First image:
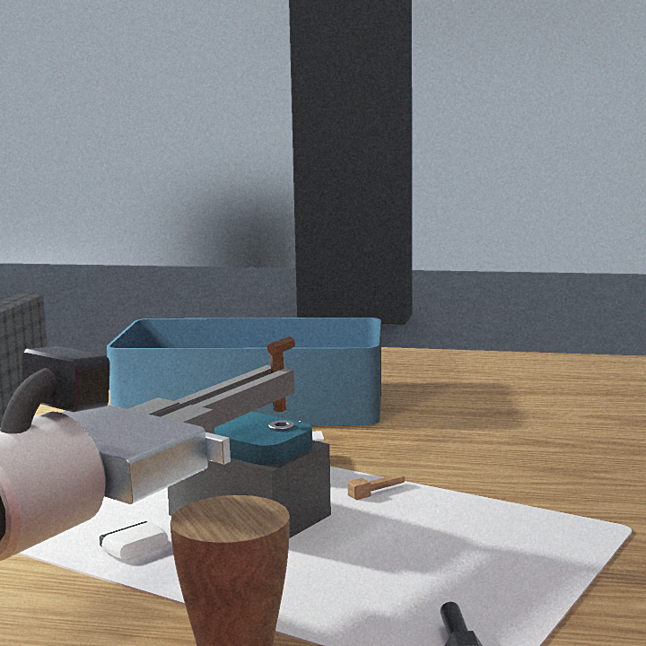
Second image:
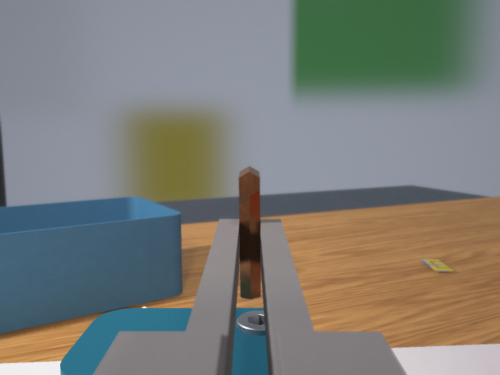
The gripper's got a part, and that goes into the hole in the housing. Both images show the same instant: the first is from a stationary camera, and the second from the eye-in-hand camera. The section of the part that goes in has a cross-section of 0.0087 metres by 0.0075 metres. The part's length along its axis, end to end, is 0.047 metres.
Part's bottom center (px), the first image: [279, 410]
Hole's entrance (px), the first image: [281, 424]
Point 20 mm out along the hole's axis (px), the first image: [280, 395]
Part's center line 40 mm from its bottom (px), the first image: [276, 352]
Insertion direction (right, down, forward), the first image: [0.02, 0.98, 0.22]
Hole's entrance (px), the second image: [259, 319]
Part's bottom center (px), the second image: [250, 295]
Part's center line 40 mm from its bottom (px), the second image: [249, 190]
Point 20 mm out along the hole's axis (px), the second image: [259, 267]
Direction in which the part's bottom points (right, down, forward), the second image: [0.01, 0.99, 0.15]
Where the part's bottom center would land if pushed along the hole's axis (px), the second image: [250, 316]
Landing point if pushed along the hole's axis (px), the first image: [280, 422]

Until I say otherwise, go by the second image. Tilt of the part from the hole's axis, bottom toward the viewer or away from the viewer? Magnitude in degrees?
Away, 2 degrees

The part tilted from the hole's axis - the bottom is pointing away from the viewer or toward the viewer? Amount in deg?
Away, 2 degrees

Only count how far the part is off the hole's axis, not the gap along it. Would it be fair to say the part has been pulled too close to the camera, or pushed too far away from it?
pushed

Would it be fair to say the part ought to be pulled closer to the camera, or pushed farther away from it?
pulled

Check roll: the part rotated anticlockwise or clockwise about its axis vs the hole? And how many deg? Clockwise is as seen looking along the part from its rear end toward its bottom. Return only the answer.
0 degrees
